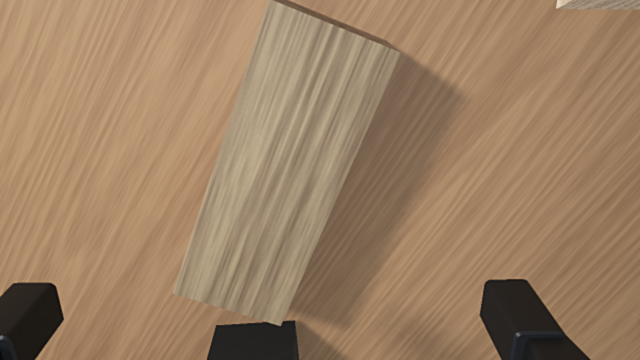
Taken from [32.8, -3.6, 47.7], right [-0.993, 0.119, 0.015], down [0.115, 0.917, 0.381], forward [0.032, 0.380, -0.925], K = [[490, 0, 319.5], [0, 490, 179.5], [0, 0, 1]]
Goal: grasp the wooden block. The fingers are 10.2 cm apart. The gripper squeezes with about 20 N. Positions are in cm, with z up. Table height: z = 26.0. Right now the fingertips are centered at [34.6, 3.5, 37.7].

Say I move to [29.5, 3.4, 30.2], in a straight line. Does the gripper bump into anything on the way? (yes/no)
no

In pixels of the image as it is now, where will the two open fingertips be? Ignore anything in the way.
[286, 163] and [553, 162]

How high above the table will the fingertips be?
4.2 cm

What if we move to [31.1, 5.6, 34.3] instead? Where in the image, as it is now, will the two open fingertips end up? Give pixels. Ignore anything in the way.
[242, 279] and [558, 277]

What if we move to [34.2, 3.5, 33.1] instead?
[141, 214] and [450, 212]

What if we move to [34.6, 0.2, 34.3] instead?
[82, 133] and [443, 132]
